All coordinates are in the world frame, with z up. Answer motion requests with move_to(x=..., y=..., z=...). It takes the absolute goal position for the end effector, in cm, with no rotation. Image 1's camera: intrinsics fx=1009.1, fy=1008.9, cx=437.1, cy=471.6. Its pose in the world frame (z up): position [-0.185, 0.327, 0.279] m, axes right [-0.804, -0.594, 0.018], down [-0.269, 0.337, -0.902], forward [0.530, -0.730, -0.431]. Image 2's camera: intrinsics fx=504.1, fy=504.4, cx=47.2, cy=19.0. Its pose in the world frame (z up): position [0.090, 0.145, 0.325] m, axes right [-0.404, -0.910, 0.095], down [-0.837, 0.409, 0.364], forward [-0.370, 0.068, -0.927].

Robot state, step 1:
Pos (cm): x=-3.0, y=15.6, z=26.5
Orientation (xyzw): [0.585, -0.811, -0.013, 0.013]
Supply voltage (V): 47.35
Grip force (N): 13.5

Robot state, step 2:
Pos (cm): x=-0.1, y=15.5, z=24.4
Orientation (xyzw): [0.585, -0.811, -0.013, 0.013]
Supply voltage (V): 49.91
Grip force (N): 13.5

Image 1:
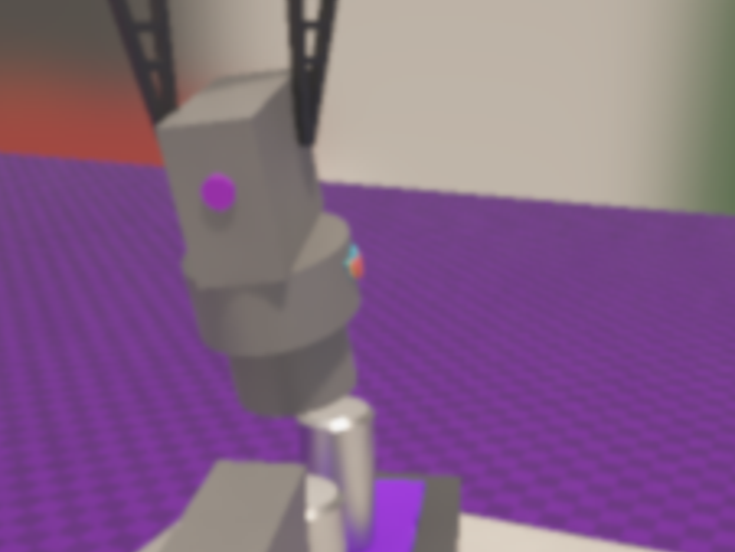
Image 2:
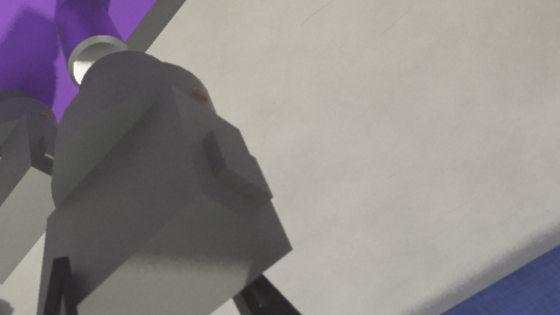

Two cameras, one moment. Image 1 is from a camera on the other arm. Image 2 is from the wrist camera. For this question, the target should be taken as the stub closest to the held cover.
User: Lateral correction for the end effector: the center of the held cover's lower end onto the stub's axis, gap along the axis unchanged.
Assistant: move_to(x=-0.4, y=16.0, z=24.4)
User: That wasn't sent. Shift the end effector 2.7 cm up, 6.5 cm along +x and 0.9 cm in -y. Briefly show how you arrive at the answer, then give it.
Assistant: Now at x=-0.1, y=15.5, z=24.4
Move by x=6.5, y=-0.9, z=2.7
x: -0.1 + 6.5 = 6.4
y: 15.5 - 0.9 = 14.6
z: 24.4 + 2.7 = 27.1
So: move_to(x=6.4, y=14.6, z=27.1)
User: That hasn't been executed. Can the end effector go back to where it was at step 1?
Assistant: move_to(x=-3.0, y=15.6, z=26.5)
